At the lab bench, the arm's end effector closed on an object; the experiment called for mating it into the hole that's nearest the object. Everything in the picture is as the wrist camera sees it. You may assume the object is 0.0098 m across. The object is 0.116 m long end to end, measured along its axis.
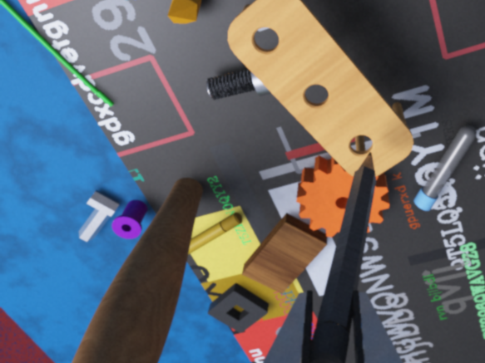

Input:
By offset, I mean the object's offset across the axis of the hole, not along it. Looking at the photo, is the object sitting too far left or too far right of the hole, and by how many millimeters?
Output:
Too far right, 3.7 mm
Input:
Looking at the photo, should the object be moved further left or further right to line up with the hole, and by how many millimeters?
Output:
Further left, 3.7 mm
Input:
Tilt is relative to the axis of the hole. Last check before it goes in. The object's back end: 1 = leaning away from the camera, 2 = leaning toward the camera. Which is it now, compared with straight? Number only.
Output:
2
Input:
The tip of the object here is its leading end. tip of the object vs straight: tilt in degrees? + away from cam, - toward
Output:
+5°
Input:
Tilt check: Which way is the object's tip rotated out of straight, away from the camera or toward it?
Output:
The tip is rotated 5° away from the camera.
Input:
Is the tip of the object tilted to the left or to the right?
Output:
The tip is tilted to the right.
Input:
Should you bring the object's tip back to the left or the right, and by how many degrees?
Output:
The left, 9°
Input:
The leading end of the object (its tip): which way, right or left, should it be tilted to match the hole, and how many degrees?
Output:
Left, 9°
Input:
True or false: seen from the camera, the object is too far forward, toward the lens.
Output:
True
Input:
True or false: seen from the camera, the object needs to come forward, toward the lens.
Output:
False
